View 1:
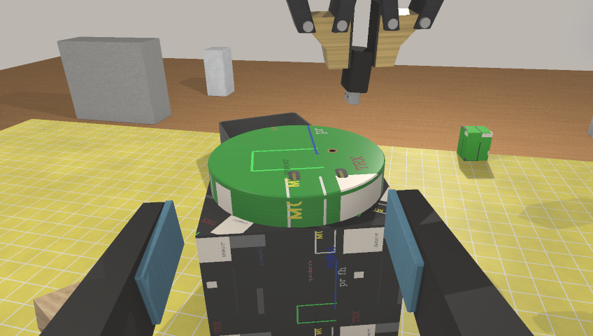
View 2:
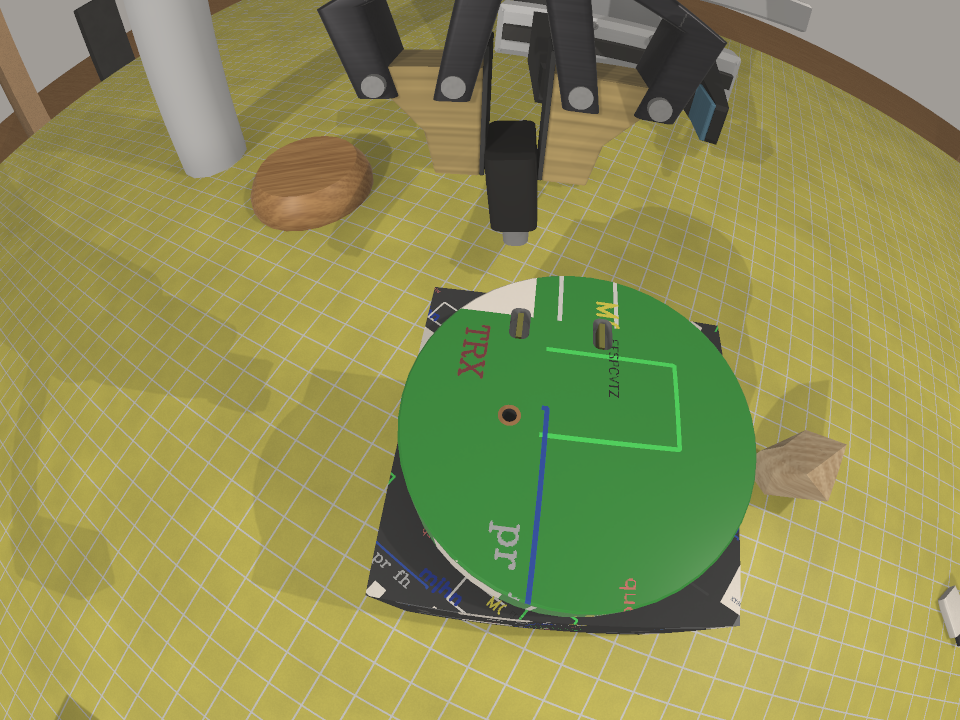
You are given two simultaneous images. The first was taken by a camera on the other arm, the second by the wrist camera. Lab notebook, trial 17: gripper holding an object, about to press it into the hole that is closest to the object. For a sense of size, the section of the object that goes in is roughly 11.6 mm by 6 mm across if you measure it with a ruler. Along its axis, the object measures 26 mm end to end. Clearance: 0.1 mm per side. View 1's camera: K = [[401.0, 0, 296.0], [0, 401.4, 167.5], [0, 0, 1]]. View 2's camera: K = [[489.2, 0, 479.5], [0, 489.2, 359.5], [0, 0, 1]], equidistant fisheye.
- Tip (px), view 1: (351, 101)
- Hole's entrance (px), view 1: (341, 173)
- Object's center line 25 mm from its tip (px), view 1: (359, 51)
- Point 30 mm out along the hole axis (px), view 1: (343, 120)
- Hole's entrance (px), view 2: (520, 323)
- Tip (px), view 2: (516, 230)
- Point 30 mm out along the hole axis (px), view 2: (530, 255)
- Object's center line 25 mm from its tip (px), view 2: (511, 143)
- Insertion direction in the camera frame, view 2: [-0.02, 0.53, 0.85]
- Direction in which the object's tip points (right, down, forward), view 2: [0.09, 0.54, 0.84]
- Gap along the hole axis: 39.7 mm
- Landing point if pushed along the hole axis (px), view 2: (506, 325)
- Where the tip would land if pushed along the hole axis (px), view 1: (348, 171)

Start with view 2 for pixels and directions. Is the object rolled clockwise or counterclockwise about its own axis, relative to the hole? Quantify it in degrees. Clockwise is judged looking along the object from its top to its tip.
Counterclockwise, 3°

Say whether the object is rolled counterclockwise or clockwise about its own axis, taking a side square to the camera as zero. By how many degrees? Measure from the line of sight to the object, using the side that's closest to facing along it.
Clockwise, 4°

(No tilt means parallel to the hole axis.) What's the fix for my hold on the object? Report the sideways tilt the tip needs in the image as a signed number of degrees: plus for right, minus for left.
-7°

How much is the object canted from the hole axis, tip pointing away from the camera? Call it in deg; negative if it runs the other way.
0

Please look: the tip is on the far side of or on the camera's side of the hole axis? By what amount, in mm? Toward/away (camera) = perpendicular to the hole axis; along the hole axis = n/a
Camera's side, 1.6 mm

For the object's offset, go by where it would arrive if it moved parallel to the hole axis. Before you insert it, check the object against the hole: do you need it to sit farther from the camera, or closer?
Farther
